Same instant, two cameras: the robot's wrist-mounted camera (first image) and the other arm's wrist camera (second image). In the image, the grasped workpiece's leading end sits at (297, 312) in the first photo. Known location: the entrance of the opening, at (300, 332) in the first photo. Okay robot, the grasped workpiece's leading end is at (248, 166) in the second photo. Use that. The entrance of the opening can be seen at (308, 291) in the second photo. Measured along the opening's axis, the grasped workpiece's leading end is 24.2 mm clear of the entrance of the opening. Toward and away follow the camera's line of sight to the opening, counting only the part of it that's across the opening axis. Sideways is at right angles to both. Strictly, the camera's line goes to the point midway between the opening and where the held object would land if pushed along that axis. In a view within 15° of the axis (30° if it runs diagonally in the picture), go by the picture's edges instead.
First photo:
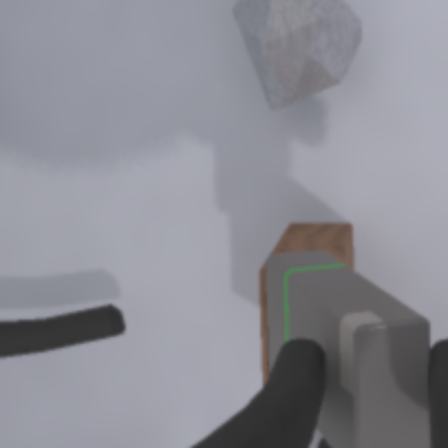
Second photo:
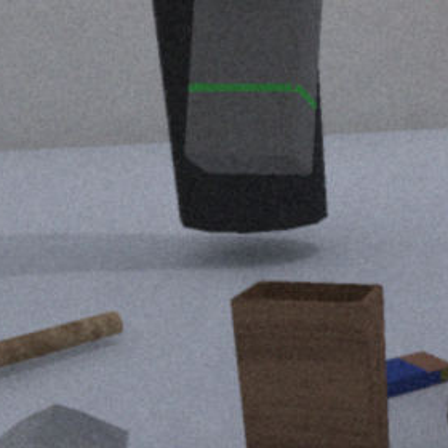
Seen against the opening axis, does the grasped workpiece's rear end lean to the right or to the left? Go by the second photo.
Right

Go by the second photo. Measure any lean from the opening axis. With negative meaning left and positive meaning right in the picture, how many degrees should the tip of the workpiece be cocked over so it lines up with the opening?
8°
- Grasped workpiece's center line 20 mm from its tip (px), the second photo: (255, 65)
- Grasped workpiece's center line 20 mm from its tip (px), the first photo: (332, 344)

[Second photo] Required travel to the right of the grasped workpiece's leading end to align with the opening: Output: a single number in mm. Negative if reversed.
9.6

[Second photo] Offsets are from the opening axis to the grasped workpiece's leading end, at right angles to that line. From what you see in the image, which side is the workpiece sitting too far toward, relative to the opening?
The left
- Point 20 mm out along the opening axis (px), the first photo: (288, 364)
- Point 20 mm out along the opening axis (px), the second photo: (301, 191)
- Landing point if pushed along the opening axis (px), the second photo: (260, 286)

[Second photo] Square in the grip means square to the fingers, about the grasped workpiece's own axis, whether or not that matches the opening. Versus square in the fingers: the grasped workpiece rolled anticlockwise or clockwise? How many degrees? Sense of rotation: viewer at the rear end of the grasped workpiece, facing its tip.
0°
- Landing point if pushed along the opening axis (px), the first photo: (311, 279)
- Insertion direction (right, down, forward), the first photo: [0.00, -0.21, 0.98]

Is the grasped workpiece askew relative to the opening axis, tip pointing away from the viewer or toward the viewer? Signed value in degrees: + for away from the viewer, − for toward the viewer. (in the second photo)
-22

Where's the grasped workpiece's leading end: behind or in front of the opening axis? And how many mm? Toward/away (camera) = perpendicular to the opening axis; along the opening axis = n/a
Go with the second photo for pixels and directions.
6.4 mm behind

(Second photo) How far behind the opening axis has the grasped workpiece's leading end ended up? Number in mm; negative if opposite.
6.4
